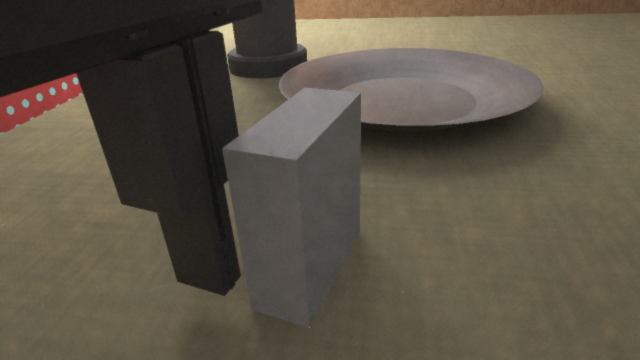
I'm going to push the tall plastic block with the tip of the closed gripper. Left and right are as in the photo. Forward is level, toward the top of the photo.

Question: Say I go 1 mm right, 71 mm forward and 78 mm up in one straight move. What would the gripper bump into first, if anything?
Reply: Nothing
